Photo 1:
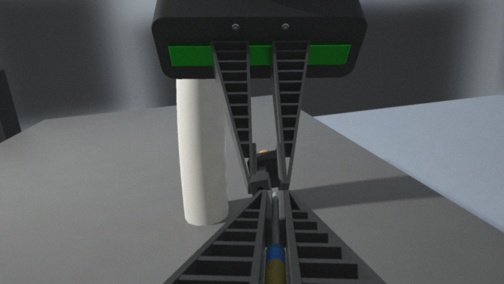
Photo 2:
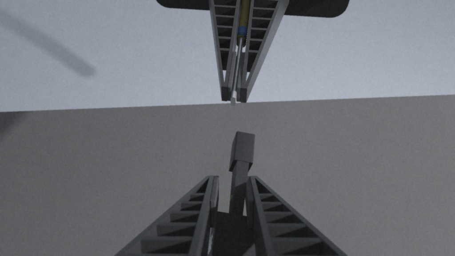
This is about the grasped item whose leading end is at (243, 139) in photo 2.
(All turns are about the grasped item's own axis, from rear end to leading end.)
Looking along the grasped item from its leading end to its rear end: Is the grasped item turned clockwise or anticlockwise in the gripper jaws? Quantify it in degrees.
Anticlockwise, 10.0°
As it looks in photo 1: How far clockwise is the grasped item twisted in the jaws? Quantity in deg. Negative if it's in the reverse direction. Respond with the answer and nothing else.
-10.0
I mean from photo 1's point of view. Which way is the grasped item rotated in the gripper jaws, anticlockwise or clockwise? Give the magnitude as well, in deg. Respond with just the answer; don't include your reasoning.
Anticlockwise, 10.0°
